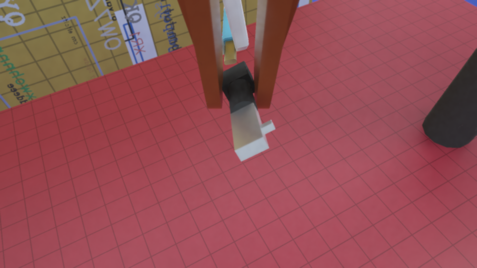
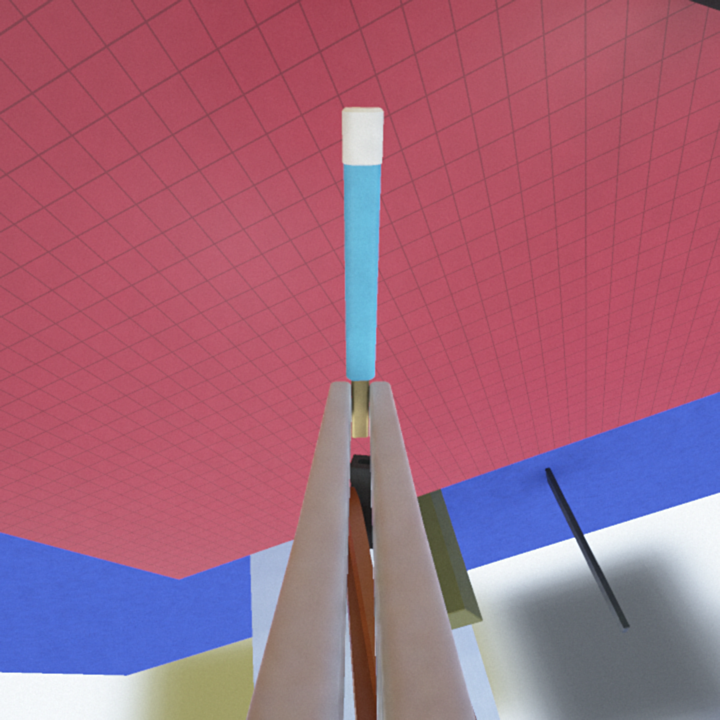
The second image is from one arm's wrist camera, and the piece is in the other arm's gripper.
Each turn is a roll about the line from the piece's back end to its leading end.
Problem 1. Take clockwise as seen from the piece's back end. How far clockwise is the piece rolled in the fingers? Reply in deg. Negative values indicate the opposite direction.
-27.4

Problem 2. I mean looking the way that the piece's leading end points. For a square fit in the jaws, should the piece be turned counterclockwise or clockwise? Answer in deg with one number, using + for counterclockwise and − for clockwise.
-27.4

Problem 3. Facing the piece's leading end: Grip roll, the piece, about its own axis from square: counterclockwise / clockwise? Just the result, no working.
Clockwise

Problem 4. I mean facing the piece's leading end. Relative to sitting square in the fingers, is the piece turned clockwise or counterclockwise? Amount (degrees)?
Clockwise, 27.4°
